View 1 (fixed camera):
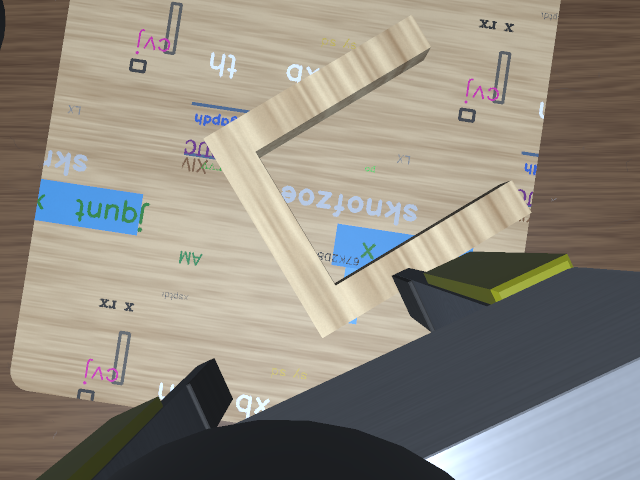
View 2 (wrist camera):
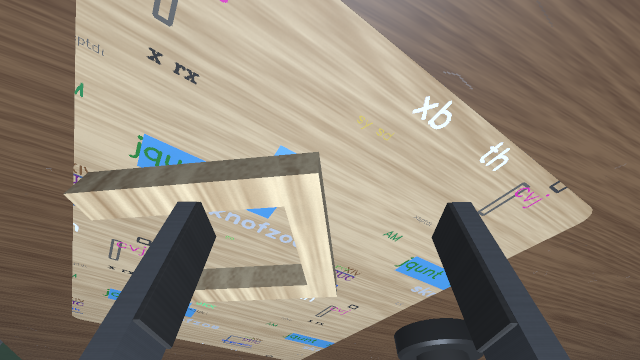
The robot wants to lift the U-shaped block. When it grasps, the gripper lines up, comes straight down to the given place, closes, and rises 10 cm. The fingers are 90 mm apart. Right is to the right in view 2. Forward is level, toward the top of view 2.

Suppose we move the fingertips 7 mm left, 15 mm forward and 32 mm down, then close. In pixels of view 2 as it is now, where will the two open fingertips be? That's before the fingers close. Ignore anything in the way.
(210, 143) and (408, 143)

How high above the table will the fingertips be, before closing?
6 mm

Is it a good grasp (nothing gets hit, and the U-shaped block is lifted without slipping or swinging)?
No
